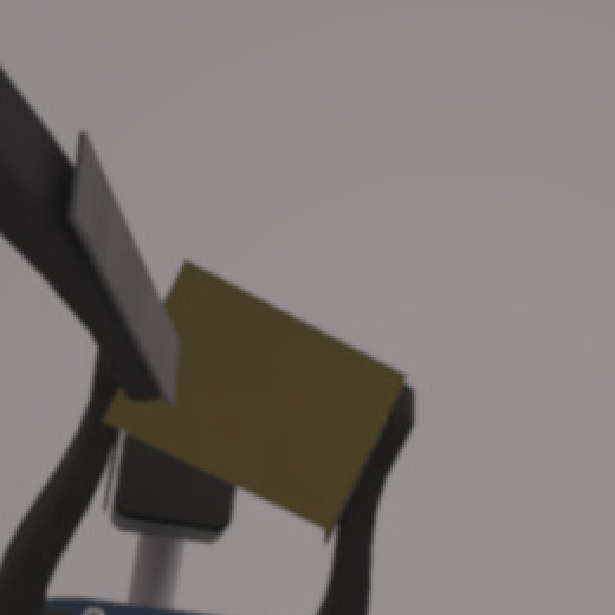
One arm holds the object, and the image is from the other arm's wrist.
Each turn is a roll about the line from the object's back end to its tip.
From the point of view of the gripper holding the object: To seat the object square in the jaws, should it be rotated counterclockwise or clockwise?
clockwise
